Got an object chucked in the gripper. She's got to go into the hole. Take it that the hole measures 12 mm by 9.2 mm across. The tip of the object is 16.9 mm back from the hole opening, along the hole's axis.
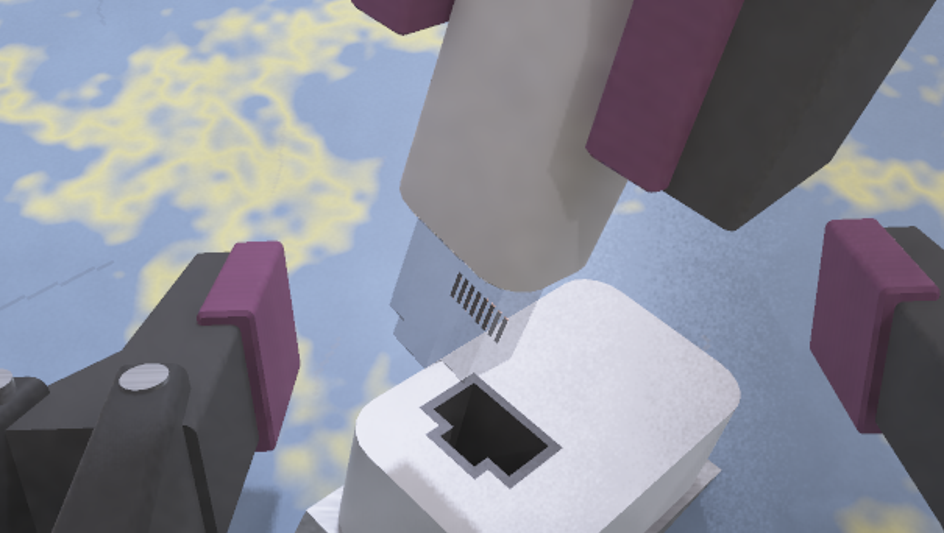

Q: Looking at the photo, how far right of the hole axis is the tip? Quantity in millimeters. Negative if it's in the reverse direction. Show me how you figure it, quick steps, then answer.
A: Tip at (448, 333), hole at (490, 427)
Gap along the axis ≈ 16.9 mm
Pushed straight in, it lands at (420, 440)
Its miss has a component of 63.4 px left
Scale that way ≈ 8.83 px/mm
Offset = 63.4 / 8.83 = 7.2 mm
=> -7.2
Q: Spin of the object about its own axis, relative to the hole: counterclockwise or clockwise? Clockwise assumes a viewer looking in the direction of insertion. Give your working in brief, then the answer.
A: Across its tip, its midline runs from (413, 296) to (486, 372)
Matched to the hole, that would run from (410, 297) to (489, 371)
So it's rolled about 3° clockwise
=> Clockwise
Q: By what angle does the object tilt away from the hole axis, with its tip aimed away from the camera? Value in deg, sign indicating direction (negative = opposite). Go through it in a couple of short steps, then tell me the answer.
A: Tip at (448, 333)
30 mm back along its center line: (547, 86)
If it were straight, that would be at (517, 71)
The difference has a component of 4.7 px towards the camera
At about 5.82 px/mm, that's 4.7 / 5.82 = 0.8 mm
Its back end leans asin(0.8 / 30) = 2° that way, so its tip points away from the camera
=> 2
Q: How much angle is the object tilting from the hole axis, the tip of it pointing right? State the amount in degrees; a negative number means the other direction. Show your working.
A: Tip at (448, 333)
30 mm back along its center line: (547, 86)
If it were straight, that would be at (517, 71)
The difference has a component of 32.6 px right
At about 12.38 px/mm, that's 32.6 / 12.38 = 2.6 mm
Its back end leans asin(2.6 / 30) = 5° that way, so its tip points left
=> -5
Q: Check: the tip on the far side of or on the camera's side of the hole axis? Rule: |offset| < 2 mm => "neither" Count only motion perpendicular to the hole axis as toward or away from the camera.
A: Camera's side
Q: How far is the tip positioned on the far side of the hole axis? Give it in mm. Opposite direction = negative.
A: -4.9
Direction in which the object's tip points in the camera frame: [-0.27, 0.71, 0.65]
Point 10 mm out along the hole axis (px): (510, 368)
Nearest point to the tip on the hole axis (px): (525, 323)
